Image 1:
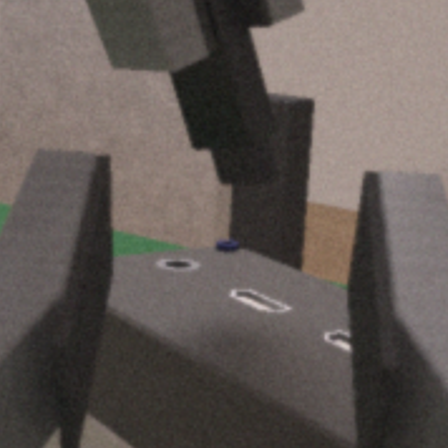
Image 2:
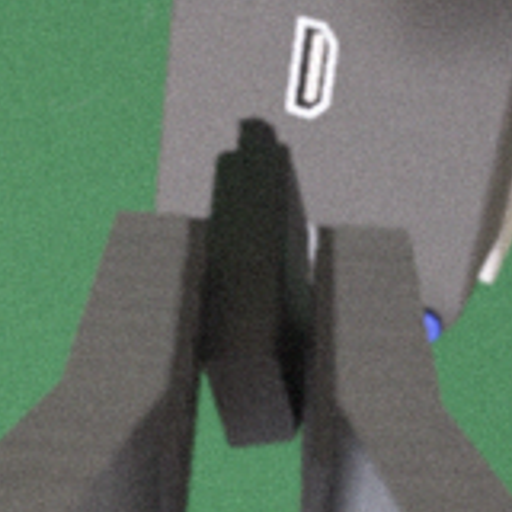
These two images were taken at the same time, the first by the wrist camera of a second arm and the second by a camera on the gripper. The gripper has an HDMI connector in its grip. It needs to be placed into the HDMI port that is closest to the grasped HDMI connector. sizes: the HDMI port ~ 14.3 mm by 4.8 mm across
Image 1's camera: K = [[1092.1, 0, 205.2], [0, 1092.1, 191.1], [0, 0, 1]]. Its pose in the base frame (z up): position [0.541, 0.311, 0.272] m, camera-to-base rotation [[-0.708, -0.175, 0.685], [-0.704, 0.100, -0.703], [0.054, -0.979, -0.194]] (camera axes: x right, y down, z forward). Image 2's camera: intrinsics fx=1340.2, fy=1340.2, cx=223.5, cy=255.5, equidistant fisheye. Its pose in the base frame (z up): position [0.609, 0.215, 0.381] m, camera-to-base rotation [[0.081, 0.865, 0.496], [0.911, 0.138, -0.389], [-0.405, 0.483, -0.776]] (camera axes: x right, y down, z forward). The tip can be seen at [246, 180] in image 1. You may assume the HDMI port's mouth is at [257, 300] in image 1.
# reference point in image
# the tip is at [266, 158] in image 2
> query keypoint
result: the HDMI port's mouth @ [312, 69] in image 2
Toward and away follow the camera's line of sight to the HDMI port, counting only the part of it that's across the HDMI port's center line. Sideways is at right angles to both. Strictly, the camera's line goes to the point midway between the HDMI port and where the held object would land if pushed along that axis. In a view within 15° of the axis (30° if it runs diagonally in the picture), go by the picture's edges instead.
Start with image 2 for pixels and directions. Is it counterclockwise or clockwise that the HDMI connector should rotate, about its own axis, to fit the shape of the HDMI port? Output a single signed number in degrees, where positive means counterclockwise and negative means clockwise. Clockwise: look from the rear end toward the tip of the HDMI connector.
-18
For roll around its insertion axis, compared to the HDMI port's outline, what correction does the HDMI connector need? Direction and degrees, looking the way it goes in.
Clockwise 18°
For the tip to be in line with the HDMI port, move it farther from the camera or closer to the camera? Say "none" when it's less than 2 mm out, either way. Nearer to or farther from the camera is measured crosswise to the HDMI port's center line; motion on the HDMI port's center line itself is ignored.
none
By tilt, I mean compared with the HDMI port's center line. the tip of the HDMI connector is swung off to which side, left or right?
left
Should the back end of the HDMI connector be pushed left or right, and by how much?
Left, 20°
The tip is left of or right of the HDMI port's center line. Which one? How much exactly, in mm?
right, 3.8 mm
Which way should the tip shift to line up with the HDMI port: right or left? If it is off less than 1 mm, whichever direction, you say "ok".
left
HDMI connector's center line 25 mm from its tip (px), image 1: [213, 66]
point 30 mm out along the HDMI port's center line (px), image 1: [266, 159]
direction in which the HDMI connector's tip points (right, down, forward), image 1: [0.27, 0.90, 0.34]
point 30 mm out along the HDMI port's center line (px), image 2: [233, 152]
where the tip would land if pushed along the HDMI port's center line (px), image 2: [329, 88]
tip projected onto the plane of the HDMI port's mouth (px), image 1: [239, 299]
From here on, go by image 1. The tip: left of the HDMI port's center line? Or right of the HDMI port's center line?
left
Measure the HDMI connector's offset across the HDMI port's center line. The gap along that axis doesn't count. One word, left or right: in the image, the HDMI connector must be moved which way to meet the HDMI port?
right
